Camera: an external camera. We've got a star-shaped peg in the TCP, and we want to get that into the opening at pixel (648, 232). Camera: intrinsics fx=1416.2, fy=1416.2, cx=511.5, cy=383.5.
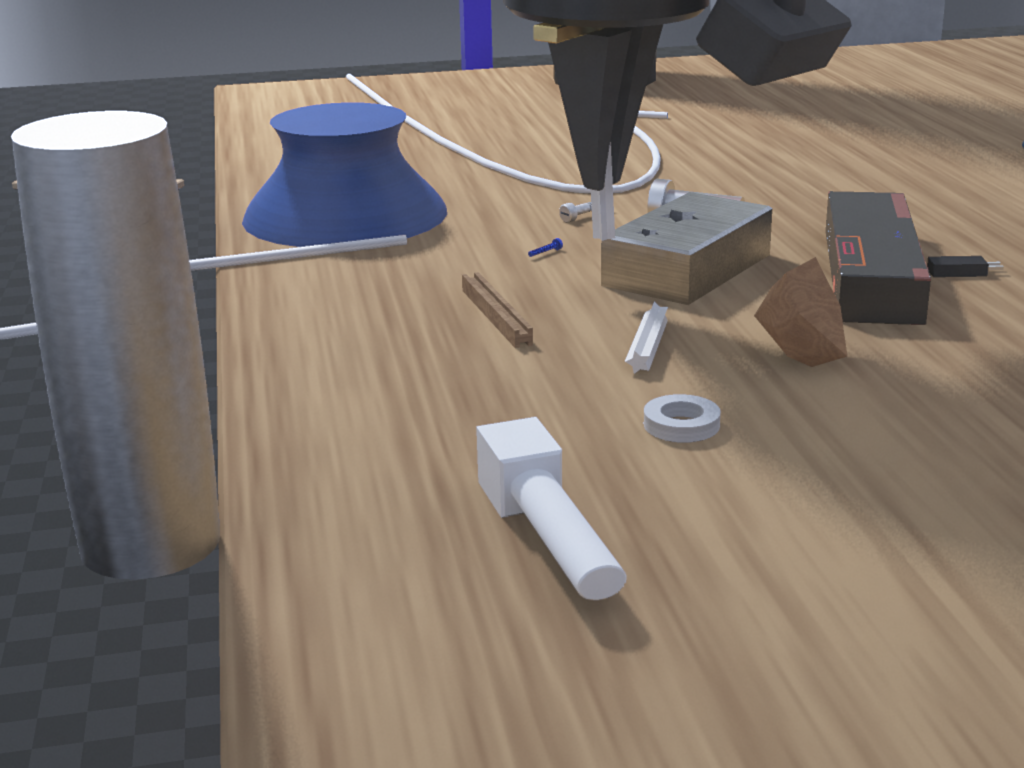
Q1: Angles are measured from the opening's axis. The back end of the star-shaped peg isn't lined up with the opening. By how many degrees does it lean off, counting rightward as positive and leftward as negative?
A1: -3°

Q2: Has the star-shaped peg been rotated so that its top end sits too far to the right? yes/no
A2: no

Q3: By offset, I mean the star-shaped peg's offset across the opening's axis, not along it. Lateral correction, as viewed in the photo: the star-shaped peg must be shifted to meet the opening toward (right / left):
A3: Right

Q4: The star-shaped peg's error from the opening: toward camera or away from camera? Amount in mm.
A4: Toward camera, 15.4 mm.

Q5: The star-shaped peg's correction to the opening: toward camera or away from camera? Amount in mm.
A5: Away from camera, 15.4 mm.

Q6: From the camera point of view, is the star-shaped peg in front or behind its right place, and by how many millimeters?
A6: In front, 15.4 mm
